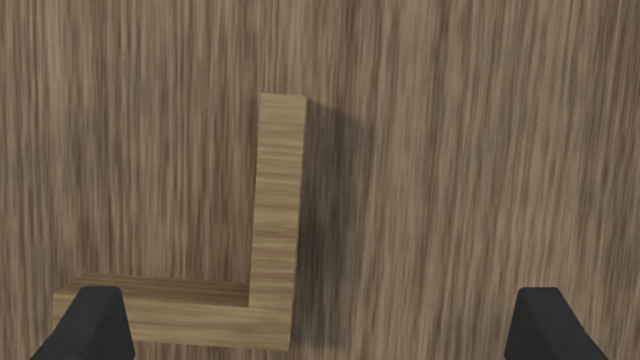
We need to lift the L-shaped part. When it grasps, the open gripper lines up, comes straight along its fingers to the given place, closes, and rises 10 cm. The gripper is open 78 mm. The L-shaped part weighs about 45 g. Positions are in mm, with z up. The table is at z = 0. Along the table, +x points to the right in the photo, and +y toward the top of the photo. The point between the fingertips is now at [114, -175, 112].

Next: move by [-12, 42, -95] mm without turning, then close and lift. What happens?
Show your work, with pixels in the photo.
Open fingertips: [184, 114] and [389, 115]
Their height above the table: 17 mm
Way in: clear.
The fingers overlap it by 14 mm from their tips.
Width at the pads: 17 mm
Once gripped, the pads press on it head-on.
Weight: about 45 g
Center of mass: [227, 257]
The pads can hold that.
Answer: It's held firmly, and lifts cleanly.
